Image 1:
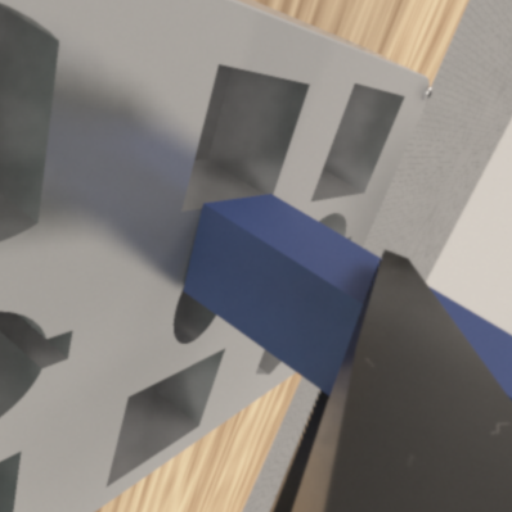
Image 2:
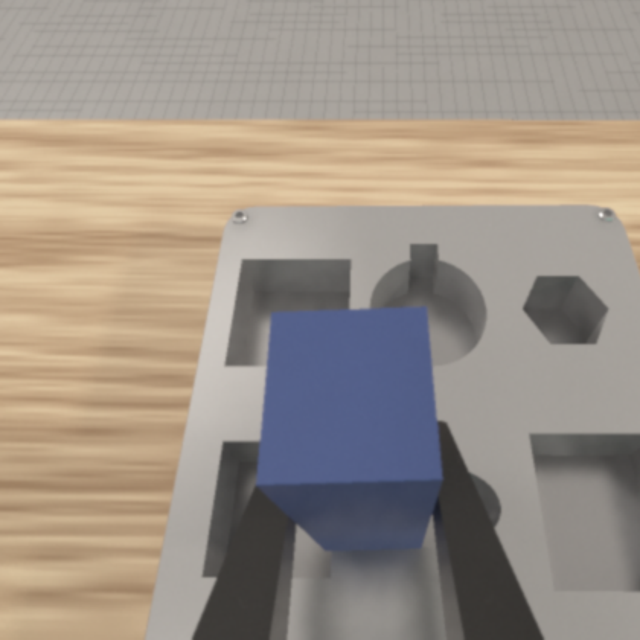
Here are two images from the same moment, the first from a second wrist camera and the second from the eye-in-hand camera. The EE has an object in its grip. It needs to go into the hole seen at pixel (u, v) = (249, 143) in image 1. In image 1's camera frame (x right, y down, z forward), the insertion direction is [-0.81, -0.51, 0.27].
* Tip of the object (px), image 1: [228, 240]
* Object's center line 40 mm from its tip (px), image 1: [353, 320]
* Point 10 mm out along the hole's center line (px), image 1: [282, 163]
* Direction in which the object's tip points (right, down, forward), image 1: [-0.82, -0.50, 0.30]
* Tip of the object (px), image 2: [371, 495]
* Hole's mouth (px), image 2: [272, 505]
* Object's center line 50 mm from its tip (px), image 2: [362, 451]
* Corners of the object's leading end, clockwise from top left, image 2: [327, 448], [414, 445], [421, 548], [325, 551]
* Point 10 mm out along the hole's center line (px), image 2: [267, 497]
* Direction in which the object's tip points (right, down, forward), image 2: [0.05, 0.61, 0.79]
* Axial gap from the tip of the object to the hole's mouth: 0.7 mm
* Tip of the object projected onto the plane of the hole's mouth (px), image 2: [371, 496]
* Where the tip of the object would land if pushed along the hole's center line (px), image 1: [227, 238]
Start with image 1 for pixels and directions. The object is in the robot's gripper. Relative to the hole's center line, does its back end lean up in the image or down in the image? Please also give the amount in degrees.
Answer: Up, 1 deg
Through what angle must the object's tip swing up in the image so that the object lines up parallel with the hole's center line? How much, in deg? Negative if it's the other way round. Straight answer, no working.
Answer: +1
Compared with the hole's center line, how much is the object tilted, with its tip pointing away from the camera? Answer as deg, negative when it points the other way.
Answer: +2
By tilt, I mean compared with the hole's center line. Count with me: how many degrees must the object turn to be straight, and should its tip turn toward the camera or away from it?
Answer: 2 degrees, toward the camera.
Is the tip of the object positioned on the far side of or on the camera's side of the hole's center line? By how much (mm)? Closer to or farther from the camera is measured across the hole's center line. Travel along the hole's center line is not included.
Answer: Far side, 13.0 mm
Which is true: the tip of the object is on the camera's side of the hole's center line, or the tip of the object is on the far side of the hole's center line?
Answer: Far side
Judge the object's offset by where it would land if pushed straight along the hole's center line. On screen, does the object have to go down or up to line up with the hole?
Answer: Up
